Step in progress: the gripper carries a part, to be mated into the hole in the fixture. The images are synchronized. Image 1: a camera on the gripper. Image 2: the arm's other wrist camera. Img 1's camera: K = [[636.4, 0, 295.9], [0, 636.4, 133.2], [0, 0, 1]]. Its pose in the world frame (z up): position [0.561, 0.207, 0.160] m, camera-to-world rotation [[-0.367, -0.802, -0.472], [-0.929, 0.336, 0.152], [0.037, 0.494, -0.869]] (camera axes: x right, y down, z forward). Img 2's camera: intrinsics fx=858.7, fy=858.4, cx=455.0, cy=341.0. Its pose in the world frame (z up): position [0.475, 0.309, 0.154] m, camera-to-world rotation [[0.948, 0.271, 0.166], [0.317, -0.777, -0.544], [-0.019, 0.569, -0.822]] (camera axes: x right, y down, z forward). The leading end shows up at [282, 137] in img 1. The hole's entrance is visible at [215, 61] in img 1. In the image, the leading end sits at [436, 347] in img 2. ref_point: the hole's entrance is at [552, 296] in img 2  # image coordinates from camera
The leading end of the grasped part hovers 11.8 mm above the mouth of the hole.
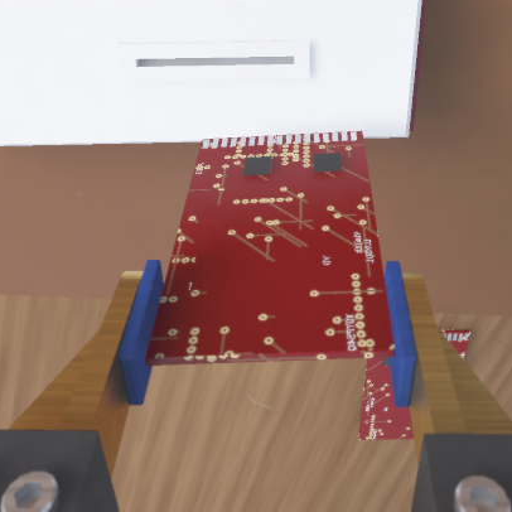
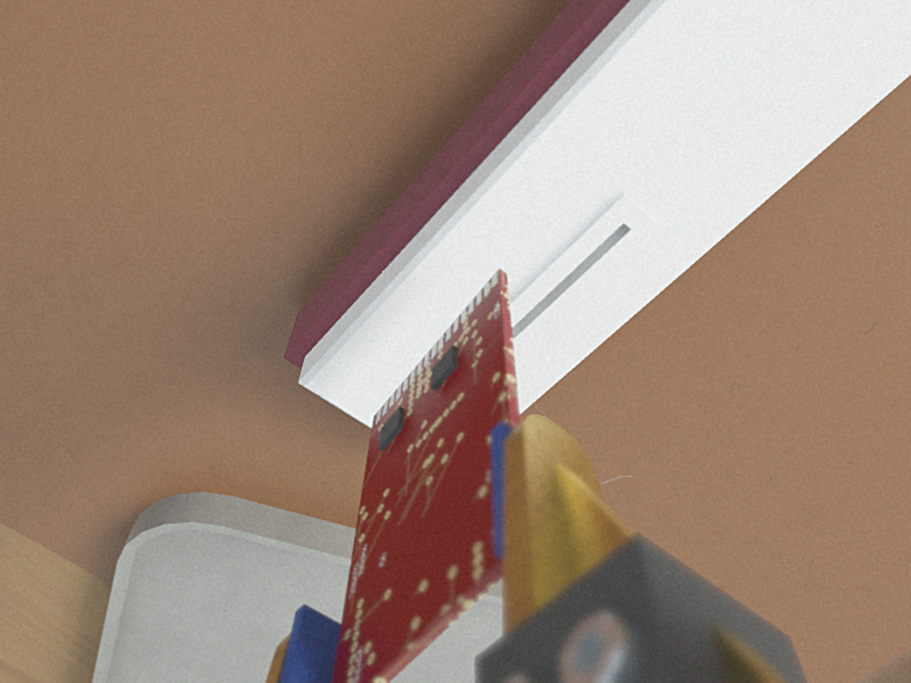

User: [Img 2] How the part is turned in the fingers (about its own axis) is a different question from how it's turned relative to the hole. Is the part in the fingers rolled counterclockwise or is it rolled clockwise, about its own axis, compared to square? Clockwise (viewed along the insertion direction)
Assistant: Counterclockwise

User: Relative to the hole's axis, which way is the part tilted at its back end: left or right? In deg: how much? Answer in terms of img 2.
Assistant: Right, 0.6°

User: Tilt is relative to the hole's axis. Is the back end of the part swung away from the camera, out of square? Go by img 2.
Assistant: No

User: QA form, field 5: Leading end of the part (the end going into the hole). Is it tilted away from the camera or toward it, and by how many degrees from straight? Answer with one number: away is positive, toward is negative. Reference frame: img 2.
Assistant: 3.2°

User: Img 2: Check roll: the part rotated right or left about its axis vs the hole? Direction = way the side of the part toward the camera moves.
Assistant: Left

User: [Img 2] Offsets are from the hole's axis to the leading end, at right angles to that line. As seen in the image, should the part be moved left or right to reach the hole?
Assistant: Right

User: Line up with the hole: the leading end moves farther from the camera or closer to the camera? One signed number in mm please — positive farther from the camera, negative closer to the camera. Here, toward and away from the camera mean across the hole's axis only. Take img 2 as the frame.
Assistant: -1.6

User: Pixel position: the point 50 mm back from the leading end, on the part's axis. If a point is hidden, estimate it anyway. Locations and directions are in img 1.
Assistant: [272, 309]

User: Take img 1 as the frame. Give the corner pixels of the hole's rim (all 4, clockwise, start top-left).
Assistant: [135, 59], [294, 56], [294, 64], [136, 67]

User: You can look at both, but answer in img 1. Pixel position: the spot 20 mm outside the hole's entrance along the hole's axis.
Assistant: [208, 101]

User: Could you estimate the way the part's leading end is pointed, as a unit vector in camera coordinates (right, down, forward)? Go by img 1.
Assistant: [0.01, -0.52, 0.85]

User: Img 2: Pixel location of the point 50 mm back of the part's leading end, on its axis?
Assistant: [423, 580]

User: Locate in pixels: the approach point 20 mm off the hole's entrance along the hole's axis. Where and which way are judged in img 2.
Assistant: [562, 365]

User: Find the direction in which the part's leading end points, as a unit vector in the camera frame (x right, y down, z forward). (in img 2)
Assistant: [0.01, -0.52, 0.85]

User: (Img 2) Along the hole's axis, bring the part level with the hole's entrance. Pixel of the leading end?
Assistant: [439, 308]

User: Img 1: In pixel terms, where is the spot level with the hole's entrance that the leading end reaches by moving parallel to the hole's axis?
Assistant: [281, 112]
